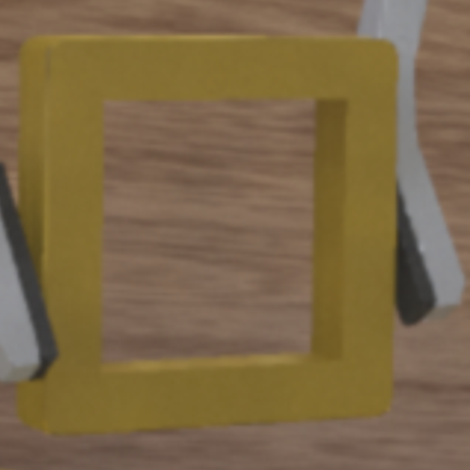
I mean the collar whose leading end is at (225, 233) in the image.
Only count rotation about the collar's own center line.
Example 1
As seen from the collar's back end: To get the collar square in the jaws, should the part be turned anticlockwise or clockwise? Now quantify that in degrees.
clockwise, 4.9°
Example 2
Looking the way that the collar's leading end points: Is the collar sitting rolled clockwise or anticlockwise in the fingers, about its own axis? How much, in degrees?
anticlockwise, 4.9°
